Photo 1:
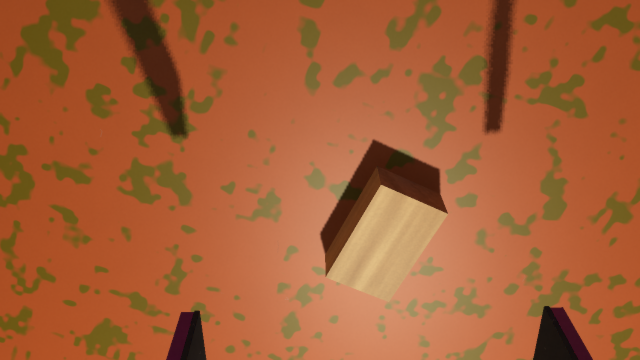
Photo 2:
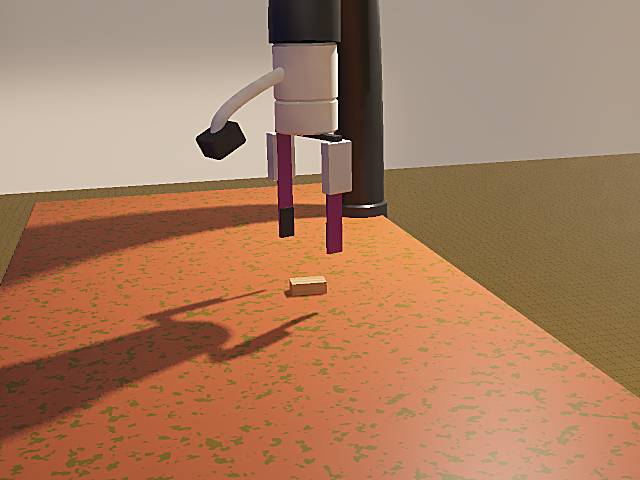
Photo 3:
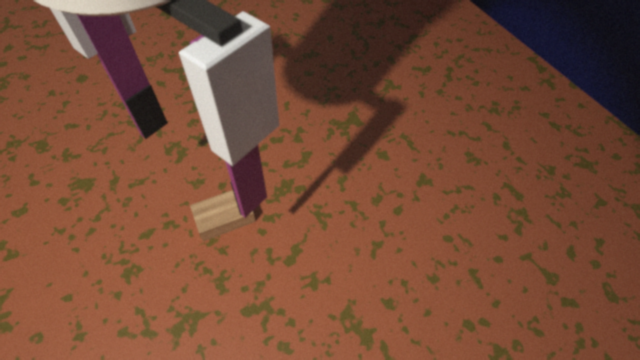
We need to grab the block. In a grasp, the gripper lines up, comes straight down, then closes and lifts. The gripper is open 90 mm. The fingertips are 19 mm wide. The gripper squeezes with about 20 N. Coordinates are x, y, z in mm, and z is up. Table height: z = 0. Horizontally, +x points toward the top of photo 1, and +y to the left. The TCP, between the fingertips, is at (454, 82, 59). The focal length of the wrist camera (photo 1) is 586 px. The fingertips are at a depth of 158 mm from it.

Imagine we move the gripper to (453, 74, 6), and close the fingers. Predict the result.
It's held firmly, and lifts cleanly.

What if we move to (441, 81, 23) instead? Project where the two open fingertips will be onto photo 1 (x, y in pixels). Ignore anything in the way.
(228, 292) and (497, 288)

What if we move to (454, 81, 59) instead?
(207, 337) and (541, 333)
